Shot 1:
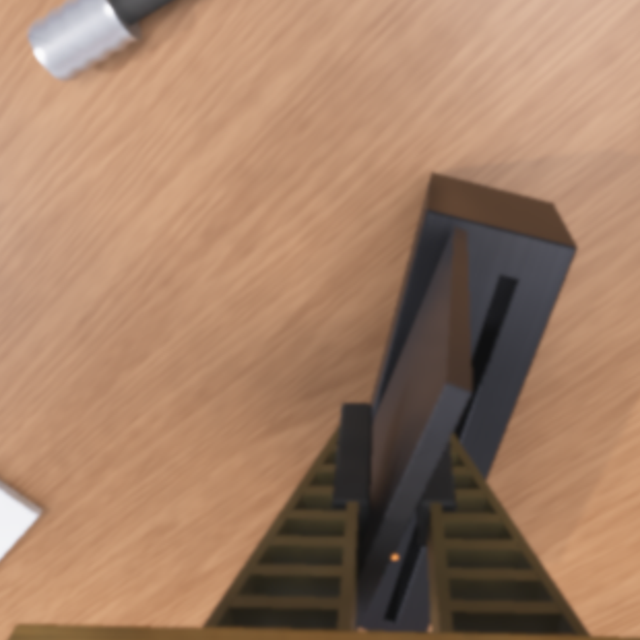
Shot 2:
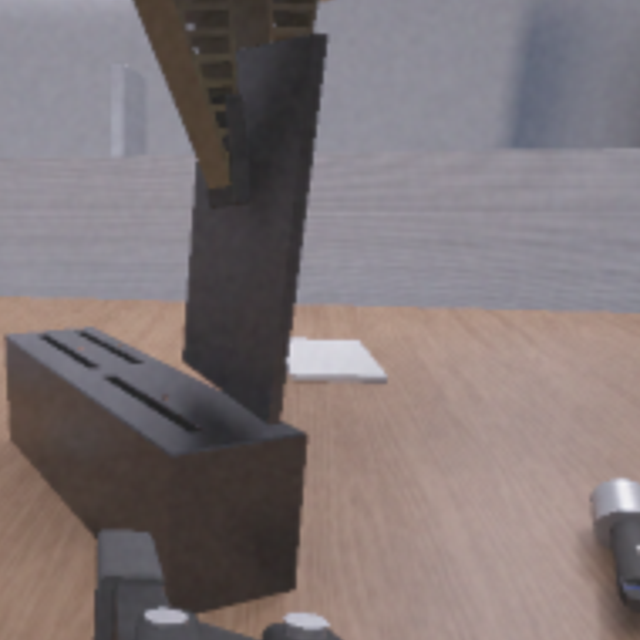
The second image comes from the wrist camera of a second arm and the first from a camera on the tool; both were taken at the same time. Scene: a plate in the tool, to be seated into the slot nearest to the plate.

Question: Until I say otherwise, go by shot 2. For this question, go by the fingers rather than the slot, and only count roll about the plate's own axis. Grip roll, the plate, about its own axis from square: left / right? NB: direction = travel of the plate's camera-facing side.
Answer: Left
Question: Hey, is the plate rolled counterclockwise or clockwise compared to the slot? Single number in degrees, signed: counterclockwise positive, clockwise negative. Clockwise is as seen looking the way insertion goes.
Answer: -6.2
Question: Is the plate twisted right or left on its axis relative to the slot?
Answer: Left
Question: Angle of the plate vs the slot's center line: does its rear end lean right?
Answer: Yes
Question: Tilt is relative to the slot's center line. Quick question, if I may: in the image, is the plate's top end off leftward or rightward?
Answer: It is off 2.7° rightward.
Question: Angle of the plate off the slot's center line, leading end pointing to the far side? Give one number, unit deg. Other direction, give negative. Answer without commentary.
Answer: +1.4
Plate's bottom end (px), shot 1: [417, 331]
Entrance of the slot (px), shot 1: [475, 376]
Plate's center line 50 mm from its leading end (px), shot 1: [400, 435]
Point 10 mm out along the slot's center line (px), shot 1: [476, 395]
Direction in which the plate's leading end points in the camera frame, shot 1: [0.12, -0.40, 0.91]
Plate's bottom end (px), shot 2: [225, 389]
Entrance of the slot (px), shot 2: [147, 400]
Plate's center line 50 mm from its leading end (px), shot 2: [243, 191]
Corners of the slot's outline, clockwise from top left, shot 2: [102, 376], [114, 375], [205, 430], [190, 432]
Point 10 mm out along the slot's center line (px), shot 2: [148, 364]
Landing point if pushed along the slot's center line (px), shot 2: [224, 402]
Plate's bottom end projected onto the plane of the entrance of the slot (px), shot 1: [418, 325]
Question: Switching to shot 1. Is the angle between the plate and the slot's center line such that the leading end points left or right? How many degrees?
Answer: Right, 1.0°
